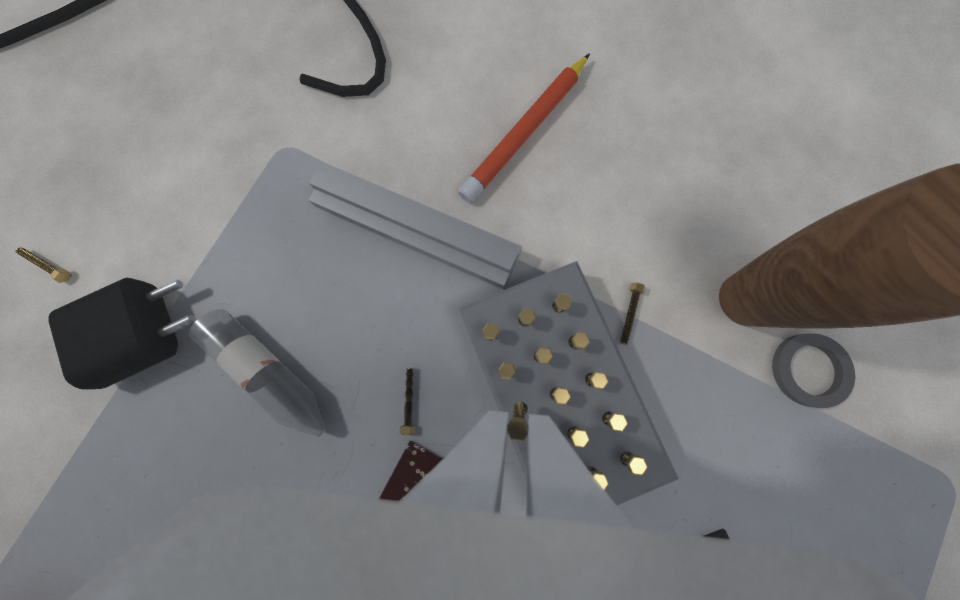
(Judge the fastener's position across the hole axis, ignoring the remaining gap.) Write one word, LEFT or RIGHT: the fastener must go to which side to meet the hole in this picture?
RIGHT
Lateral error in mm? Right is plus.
-2.0 mm
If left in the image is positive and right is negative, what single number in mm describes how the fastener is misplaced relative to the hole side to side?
+2.0 mm
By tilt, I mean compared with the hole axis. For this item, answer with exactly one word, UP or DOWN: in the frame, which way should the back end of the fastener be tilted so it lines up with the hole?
UP
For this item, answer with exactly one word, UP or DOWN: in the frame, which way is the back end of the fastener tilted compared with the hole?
DOWN
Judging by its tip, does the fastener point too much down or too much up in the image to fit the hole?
up
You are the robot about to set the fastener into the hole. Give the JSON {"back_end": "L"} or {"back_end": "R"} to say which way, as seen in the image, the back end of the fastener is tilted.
{"back_end": "L"}
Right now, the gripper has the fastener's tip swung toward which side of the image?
Right
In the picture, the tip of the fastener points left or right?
right
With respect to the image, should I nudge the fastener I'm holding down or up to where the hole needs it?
down
